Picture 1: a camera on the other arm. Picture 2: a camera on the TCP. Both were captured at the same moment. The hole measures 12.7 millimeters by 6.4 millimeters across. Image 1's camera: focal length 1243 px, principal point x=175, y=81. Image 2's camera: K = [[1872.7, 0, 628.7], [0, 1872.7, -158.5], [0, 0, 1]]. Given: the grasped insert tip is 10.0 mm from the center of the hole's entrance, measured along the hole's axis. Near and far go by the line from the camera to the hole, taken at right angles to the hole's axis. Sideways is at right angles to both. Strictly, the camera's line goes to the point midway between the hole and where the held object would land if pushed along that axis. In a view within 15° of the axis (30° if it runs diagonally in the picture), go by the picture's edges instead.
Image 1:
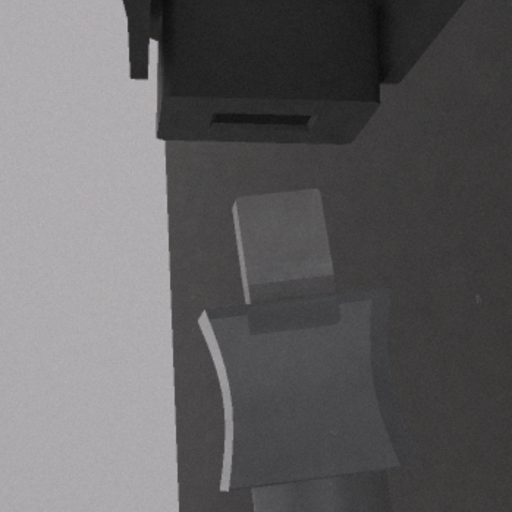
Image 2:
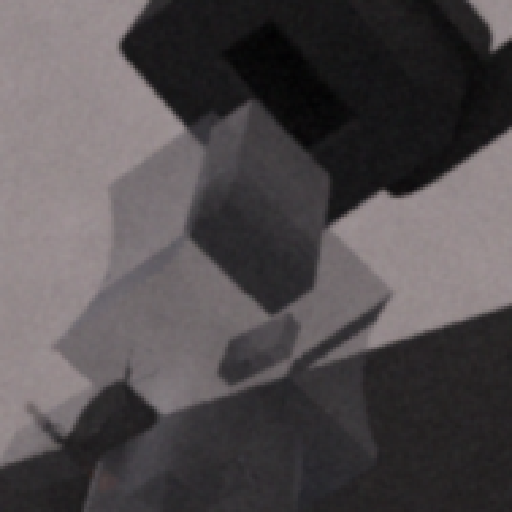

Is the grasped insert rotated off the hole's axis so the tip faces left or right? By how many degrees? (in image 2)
left, 7 degrees
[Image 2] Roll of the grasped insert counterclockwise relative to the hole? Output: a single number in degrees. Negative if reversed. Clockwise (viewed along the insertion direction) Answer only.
0
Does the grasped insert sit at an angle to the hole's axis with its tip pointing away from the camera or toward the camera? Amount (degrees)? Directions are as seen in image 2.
toward, 3 degrees
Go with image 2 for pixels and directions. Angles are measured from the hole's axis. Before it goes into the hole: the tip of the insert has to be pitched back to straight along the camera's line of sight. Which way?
Away from the lens
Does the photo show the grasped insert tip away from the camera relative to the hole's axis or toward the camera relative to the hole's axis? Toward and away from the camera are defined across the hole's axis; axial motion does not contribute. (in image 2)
away
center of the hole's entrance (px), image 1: x=262, y=122
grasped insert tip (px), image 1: x=275, y=196
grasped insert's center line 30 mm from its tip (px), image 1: x=311, y=430
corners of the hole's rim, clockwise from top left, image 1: x=217, y=114, x=313, y=116, x=306, y=129, x=213, y=127
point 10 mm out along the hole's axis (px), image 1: x=263, y=195
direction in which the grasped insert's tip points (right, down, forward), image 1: [-0.13, -0.95, 0.30]
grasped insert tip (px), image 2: x=272, y=150
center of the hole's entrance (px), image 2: x=287, y=90
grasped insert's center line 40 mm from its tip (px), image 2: x=210, y=444
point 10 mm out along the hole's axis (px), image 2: x=266, y=135
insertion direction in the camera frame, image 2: [0.02, -0.29, 0.96]
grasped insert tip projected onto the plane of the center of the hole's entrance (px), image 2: x=293, y=105
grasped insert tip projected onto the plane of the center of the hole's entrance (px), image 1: x=274, y=123
